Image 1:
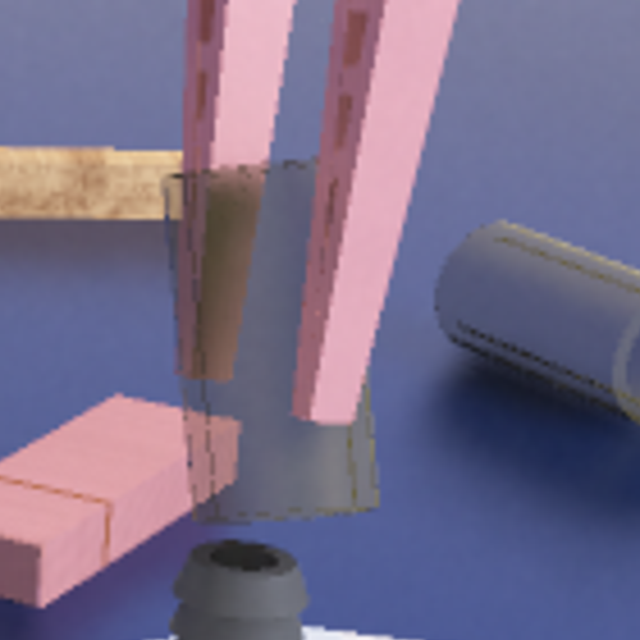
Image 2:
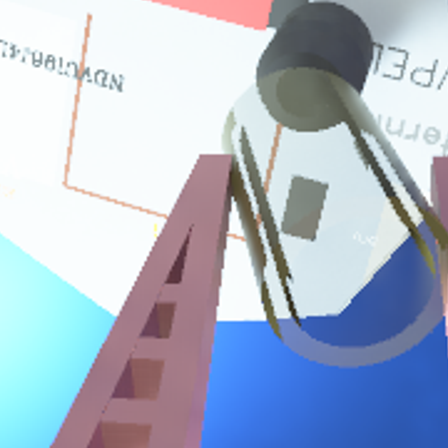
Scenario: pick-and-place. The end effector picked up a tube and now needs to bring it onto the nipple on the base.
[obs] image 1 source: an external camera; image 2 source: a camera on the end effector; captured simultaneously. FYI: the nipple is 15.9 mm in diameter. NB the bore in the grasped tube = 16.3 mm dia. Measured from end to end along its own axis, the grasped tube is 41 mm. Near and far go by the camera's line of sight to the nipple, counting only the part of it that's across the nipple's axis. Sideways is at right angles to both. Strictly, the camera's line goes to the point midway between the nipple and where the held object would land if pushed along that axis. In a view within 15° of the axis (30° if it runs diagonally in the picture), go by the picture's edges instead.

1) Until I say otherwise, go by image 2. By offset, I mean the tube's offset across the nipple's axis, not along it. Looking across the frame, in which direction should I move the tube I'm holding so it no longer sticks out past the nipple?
To the left.
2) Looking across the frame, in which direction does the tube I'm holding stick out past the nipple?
To the right.
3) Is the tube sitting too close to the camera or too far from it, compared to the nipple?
Too far
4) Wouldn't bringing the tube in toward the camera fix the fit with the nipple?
Yes
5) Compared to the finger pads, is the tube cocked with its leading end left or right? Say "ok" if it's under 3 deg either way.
left
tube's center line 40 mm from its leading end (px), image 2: (358, 278)
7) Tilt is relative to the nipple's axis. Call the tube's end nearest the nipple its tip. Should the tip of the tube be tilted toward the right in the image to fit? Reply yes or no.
yes
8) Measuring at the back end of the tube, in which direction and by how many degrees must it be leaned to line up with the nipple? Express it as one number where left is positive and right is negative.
+17°
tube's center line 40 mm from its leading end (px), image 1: (255, 178)
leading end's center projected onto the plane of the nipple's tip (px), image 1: (281, 555)
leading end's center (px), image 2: (297, 138)
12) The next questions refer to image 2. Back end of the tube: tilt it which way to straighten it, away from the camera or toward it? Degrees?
Away from the camera, 9°
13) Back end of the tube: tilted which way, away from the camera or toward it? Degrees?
Toward the camera, 9°
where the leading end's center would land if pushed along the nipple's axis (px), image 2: (303, 124)
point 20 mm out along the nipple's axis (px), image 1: (258, 398)
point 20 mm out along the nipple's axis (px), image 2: (276, 150)
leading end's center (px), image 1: (285, 515)
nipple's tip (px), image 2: (303, 92)
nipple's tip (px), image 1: (243, 558)
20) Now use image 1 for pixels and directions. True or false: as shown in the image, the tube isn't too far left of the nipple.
True
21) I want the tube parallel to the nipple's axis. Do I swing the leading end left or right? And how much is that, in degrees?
left, 10 deg
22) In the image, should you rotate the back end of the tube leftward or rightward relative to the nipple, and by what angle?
Rightward, 10°
